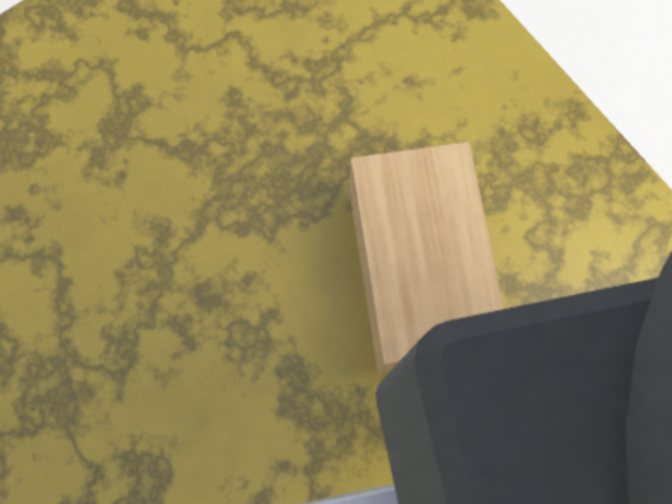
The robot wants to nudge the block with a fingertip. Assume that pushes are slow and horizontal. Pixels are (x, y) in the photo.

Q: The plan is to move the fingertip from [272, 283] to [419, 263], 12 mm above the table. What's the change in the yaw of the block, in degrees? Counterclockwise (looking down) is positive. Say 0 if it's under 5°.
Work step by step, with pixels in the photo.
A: In the photo, it goes mostly right.
The center of mass is at [422, 260].
The push's line passes through the center of mass.
Pushing right, through the center of mass, slides it with almost no turn.
Answer: 0
